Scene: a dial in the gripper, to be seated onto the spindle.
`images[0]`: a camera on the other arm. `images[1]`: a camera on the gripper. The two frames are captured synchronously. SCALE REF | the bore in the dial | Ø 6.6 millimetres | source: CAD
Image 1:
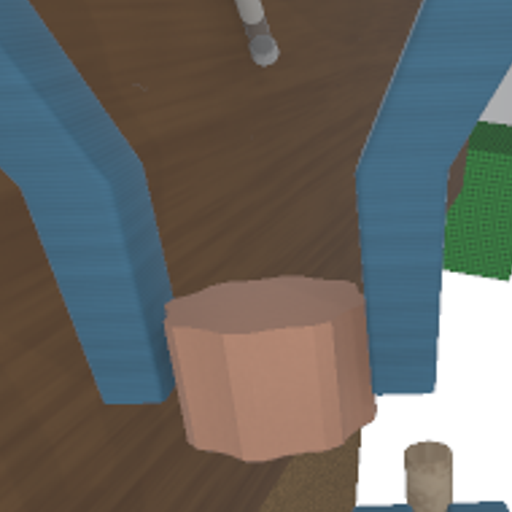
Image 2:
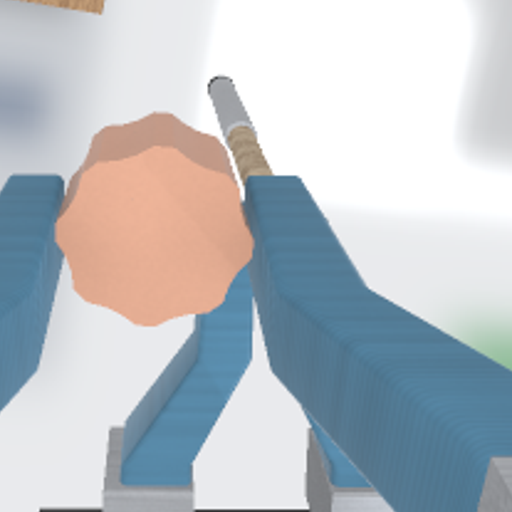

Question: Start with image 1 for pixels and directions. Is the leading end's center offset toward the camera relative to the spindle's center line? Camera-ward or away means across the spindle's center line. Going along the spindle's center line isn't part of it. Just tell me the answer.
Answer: No
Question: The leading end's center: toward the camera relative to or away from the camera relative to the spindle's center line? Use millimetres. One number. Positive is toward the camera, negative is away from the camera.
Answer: -9.5
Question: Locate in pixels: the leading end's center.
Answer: (282,417)
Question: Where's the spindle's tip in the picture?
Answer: (428,451)
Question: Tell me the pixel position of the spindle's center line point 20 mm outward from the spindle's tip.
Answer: (423,302)
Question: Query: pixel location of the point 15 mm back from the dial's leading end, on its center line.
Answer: (267,312)
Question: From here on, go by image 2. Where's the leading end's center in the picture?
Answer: (154,192)
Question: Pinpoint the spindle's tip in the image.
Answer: (277,228)
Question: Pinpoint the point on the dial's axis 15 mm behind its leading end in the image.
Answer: (154,235)
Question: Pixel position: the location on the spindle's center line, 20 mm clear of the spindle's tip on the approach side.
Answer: (304,293)
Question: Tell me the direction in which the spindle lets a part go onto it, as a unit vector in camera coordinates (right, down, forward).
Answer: [0.01, -0.29, 0.96]
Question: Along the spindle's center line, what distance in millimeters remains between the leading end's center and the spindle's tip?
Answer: 2.3 mm
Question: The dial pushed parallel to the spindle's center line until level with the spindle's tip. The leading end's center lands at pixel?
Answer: (154,186)
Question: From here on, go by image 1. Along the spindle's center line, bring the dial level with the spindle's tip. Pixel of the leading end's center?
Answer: (284,432)
